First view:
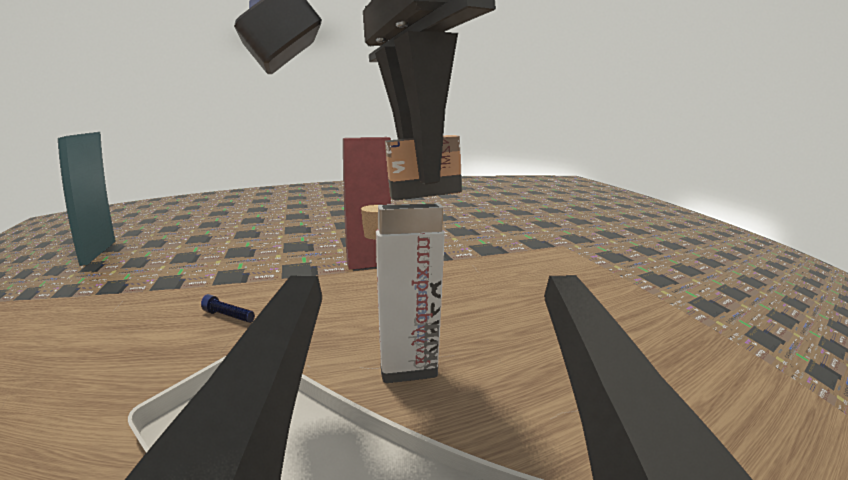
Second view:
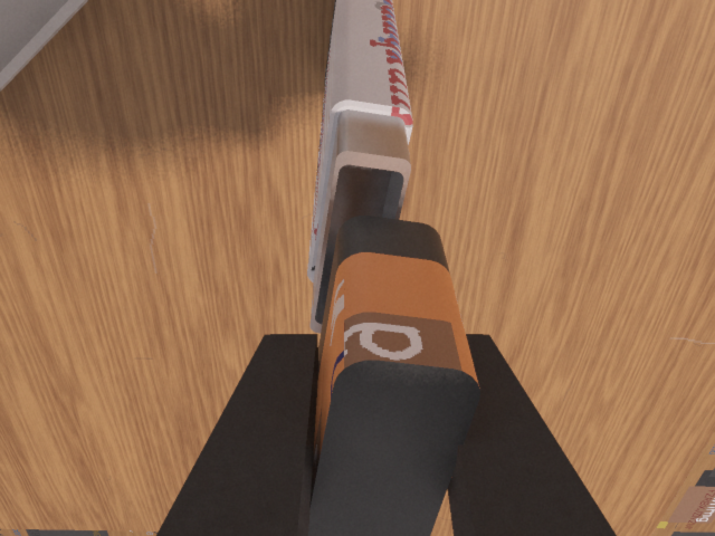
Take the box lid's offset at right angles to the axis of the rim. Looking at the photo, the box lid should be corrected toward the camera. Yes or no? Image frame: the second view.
Yes
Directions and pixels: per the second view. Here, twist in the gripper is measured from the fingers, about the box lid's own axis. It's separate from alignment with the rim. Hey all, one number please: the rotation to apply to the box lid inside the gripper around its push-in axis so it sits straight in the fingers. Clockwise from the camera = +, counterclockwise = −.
-9°
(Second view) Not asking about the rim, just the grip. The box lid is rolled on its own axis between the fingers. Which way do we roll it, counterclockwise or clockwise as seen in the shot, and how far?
Counterclockwise, 9°
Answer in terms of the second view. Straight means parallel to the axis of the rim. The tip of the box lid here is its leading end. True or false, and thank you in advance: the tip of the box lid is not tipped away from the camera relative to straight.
False
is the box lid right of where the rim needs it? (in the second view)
yes
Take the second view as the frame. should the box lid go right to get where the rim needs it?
no
